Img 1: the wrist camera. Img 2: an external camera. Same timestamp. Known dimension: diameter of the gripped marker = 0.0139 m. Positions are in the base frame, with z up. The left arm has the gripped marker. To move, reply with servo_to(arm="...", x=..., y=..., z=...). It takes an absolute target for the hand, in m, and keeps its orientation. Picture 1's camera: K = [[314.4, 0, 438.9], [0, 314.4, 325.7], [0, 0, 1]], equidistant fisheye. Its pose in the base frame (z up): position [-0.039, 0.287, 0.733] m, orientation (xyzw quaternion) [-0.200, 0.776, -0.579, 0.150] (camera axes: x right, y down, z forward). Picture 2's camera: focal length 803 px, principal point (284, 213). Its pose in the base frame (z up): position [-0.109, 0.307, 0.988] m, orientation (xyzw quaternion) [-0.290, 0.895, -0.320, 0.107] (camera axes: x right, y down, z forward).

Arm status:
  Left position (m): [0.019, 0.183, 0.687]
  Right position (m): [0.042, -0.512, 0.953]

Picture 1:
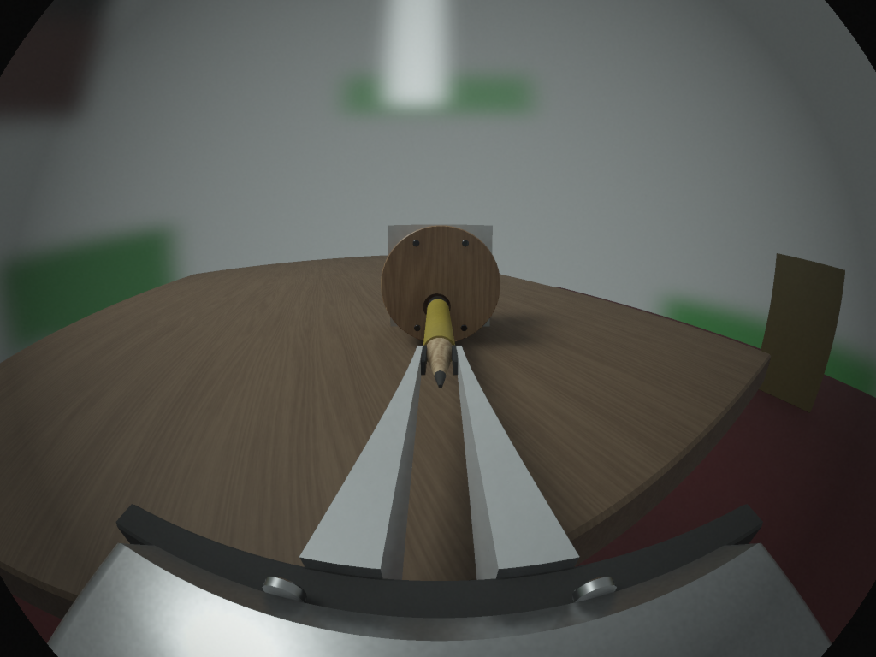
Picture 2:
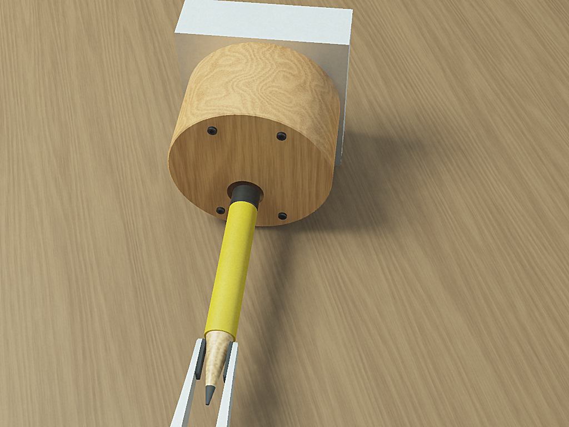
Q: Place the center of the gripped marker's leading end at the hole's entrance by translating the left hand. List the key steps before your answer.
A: Now at [0.019, 0.183, 0.687]
Move by [0.001, 0.000, -0.001]
x: 0.019 + 0.001 = 0.020
y: 0.183 + 0.000 = 0.183
z: 0.687 - 0.001 = 0.686
So: servo_to(arm="left", x=0.020, y=0.183, z=0.686)
